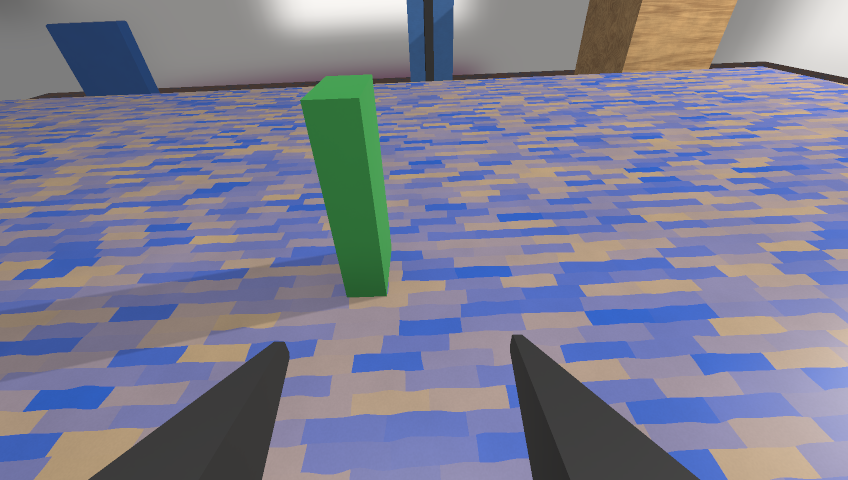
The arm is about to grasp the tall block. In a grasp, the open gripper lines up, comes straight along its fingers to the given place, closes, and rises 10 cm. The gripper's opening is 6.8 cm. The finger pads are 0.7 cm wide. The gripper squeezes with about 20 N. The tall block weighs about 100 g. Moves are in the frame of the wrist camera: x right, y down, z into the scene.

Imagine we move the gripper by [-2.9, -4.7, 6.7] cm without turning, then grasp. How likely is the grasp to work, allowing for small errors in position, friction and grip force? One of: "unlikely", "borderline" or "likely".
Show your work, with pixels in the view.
Open fingertips: [283, 212] and [418, 207]
Their height above the table: 5.2 cm
Way in: clear.
The fingers overlap it by 0.9 cm from their tips.
Width at the pads: 2.2 cm
Once gripped, the pads press on it head-on.
Weight: about 100 g
Center of mass: [358, 194]
The pads can hold that.
Answer: likely

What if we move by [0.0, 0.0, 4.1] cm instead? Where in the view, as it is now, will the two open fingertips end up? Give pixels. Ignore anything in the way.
[326, 316] and [485, 311]

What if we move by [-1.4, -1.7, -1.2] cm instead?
[217, 297] and [470, 289]

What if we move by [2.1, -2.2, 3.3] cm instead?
[372, 267] and [542, 261]

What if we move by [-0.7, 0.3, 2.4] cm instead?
[294, 335] and [476, 330]
